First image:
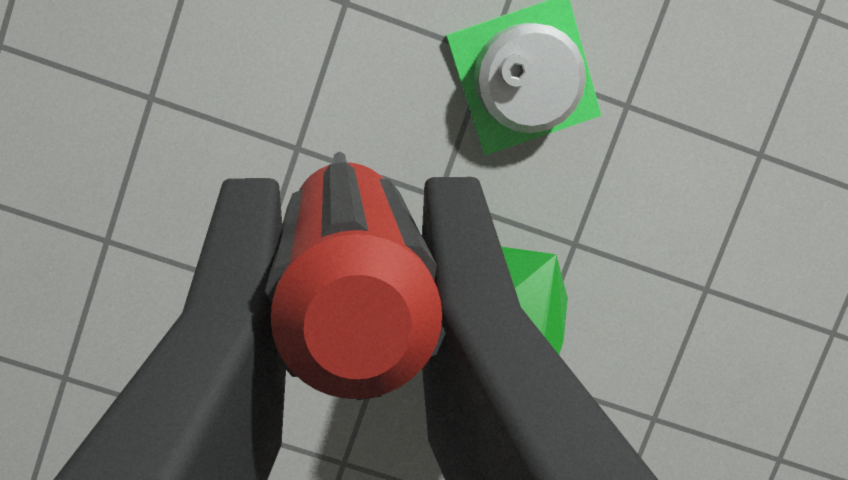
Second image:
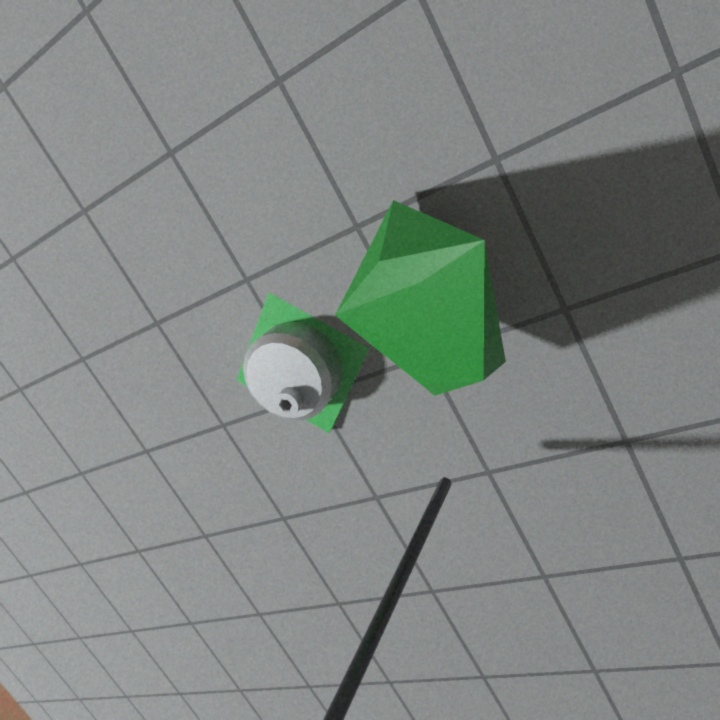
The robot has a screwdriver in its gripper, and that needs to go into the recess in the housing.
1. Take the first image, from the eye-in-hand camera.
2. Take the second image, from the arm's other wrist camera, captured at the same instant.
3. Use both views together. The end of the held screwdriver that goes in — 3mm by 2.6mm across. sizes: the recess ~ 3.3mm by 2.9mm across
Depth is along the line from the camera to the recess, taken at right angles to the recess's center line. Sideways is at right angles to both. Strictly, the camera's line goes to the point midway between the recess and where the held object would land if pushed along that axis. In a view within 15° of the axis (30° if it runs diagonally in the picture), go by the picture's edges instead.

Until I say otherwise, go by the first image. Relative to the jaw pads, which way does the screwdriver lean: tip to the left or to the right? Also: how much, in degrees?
left, 1.3 deg
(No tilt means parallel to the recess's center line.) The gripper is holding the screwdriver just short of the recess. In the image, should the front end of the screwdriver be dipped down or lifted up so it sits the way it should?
up
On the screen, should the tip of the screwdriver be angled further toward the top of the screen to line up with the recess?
Yes
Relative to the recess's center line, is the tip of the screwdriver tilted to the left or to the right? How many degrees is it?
left, 0.3 deg
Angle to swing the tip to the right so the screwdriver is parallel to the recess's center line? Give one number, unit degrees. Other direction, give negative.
+0.3
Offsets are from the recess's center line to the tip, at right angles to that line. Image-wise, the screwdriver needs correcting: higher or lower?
Higher
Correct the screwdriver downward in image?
No
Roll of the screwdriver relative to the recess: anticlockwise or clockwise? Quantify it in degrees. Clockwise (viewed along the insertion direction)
clockwise, 18.5 deg
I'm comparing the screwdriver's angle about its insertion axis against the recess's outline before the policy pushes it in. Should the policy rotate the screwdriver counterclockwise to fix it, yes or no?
Yes.
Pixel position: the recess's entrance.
(517, 71)
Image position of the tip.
(339, 157)
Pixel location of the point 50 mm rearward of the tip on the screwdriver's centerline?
(343, 189)
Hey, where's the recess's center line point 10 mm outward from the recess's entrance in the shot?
(525, 74)
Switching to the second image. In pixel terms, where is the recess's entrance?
(285, 405)
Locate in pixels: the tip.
(446, 481)
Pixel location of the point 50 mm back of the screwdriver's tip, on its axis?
(373, 635)
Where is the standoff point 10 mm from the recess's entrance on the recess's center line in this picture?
(268, 424)
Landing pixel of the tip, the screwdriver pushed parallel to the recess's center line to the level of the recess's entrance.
(447, 478)
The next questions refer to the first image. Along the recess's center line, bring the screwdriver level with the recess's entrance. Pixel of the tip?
(339, 156)
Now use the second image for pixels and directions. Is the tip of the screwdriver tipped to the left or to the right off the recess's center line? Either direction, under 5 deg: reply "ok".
ok
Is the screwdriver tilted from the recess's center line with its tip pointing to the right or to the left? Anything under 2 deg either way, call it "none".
none
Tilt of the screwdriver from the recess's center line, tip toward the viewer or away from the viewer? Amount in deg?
toward, 2.4 deg
